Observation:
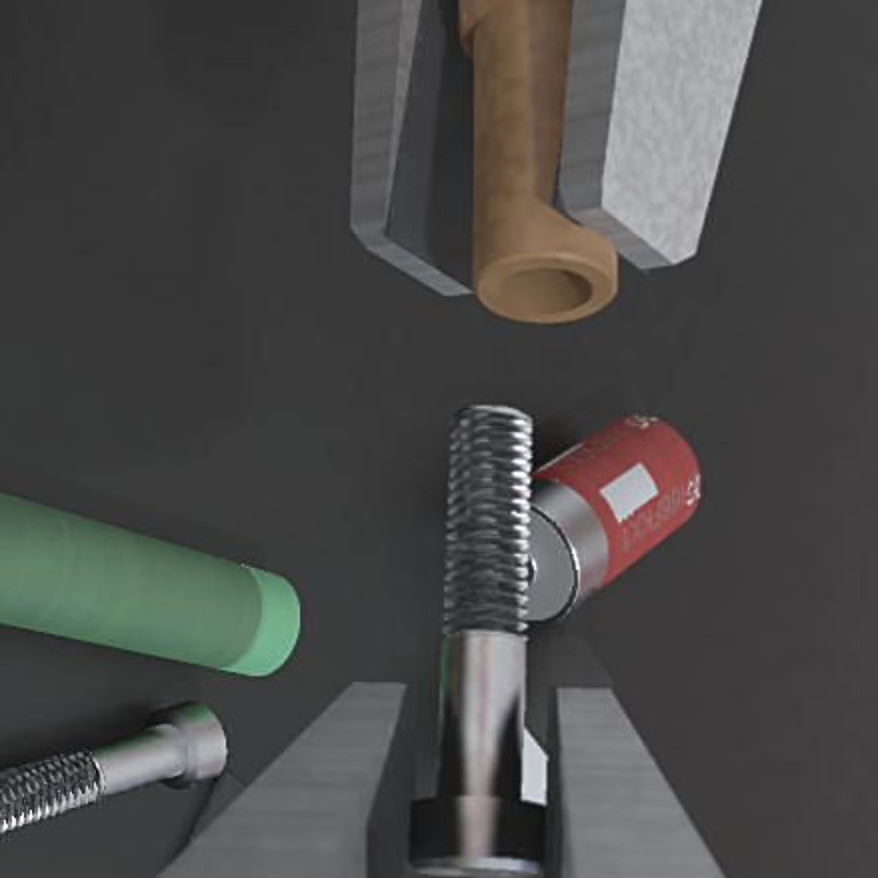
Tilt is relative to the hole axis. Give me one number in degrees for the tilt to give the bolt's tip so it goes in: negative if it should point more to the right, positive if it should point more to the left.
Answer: +1.7°
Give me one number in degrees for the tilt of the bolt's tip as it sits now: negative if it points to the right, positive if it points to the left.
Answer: -1.7°
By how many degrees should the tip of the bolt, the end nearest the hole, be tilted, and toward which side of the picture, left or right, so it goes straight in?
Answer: 1.7° to the left
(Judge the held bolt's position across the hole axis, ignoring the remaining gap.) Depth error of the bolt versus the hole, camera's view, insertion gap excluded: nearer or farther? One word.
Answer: farther
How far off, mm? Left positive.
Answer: 5.1 mm
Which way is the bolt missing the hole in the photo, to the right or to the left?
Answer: It's missing it to the left.
